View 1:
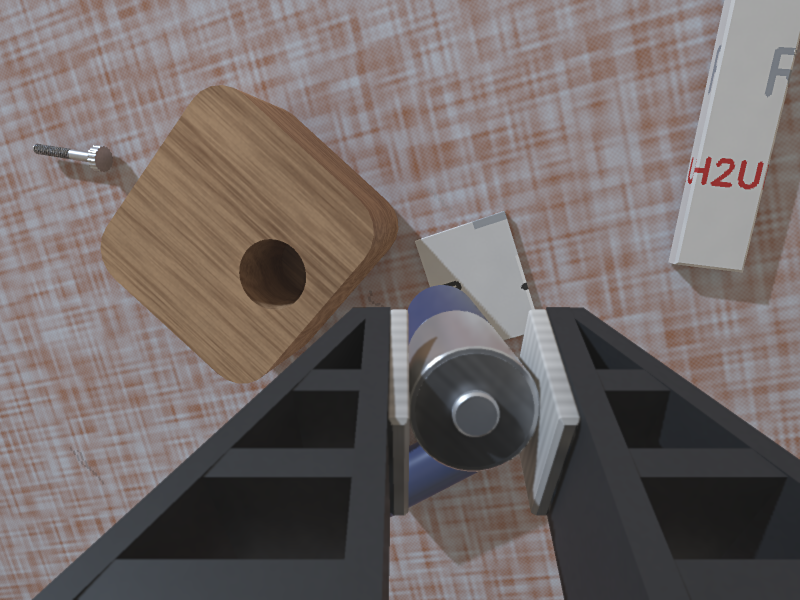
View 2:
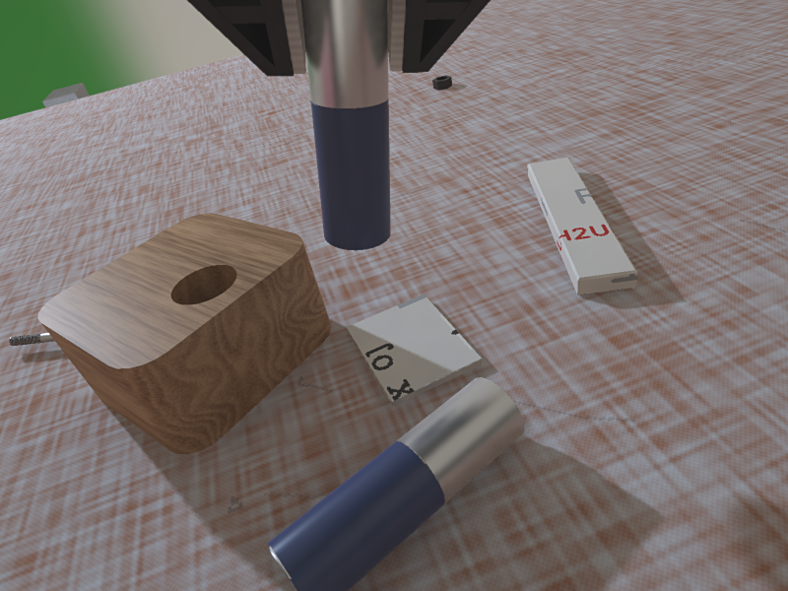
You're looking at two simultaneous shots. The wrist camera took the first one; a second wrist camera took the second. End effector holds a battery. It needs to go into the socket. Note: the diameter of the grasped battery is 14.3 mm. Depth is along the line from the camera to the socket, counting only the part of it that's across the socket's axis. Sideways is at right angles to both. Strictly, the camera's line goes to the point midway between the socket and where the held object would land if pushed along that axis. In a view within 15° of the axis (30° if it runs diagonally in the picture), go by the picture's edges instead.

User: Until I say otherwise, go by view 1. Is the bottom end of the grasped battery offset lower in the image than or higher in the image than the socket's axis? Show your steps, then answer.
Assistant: Tip at (441, 320), socket at (272, 274)
Gap along the axis ≈ 8.3 mm
Pushed straight in, it lands at (445, 312)
Its miss has a component of 31.9 px down in the image
Scale that way ≈ 4.49 px/mm
Offset = 31.9 / 4.49 = 7.1 mm
Final answer: lower
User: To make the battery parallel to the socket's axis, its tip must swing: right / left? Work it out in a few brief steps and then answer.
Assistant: Tip at (441, 320)
50 mm back along its center line: (474, 411)
If it were straight, that would be at (391, 417)
The difference has a component of 82.4 px right
At about 9.17 px/mm, that's 82.4 / 9.17 = 9.0 mm
Its tail end leans asin(9.0 / 50) = 10° that way, so its tip points left
Final answer: right
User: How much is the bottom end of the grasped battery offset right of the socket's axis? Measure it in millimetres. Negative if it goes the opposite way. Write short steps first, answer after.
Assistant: Tip at (441, 320), socket at (272, 274)
Gap along the axis ≈ 8.3 mm
Pushed straight in, it lands at (445, 312)
Its miss has a component of 172.9 px right
Scale that way ≈ 4.41 px/mm
Offset = 172.9 / 4.41 = 39.2 mm
Final answer: 39.2
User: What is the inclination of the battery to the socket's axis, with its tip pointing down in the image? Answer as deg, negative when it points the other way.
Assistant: 1
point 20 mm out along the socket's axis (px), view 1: (228, 288)
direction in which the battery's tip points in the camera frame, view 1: [0.00, -0.17, 0.99]
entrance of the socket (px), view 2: (204, 283)
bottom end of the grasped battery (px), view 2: (357, 235)
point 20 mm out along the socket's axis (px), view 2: (167, 209)
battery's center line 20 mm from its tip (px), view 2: (352, 143)
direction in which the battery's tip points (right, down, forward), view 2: [0.01, 0.81, 0.58]
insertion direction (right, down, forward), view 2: [0.18, 0.78, 0.60]
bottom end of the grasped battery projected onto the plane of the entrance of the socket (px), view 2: (366, 266)
